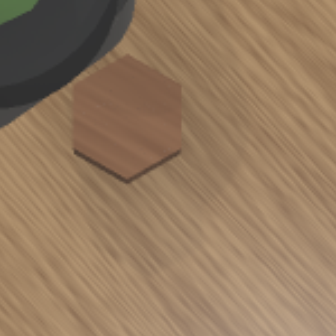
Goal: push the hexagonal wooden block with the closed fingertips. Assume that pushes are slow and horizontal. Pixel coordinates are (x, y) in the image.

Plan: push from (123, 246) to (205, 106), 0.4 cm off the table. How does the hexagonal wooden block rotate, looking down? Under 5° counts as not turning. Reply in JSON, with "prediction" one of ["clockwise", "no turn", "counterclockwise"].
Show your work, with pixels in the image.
In the image, it goes mostly up.
The center of mass is at (127, 120).
The push's line passes right of the center of mass.
Pushing up, right of the center of mass, turns it counterclockwise.
Answer: {"prediction": "counterclockwise"}
